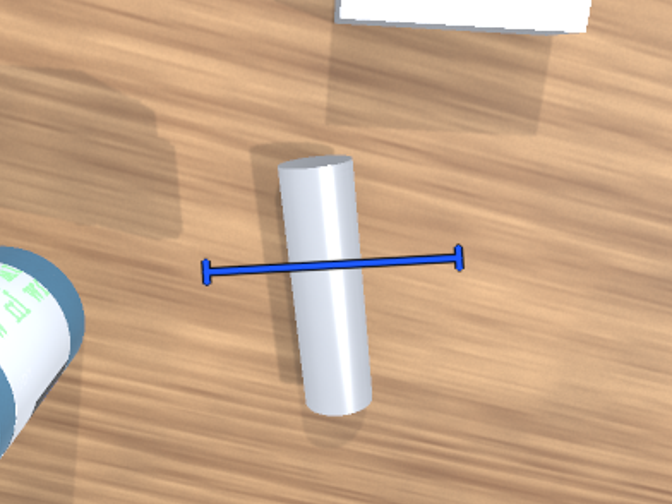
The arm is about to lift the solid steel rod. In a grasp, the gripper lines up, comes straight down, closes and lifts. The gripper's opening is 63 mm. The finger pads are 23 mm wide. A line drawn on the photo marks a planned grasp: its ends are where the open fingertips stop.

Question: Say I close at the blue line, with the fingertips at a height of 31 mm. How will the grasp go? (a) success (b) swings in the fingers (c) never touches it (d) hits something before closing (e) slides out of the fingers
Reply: c
